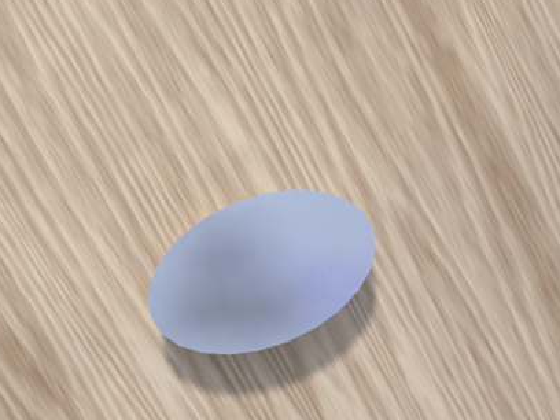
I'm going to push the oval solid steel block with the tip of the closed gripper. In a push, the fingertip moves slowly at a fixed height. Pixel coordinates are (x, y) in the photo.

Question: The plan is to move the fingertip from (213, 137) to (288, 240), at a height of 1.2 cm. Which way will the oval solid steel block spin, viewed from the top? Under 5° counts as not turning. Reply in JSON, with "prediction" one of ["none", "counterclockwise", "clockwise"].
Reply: {"prediction": "clockwise"}
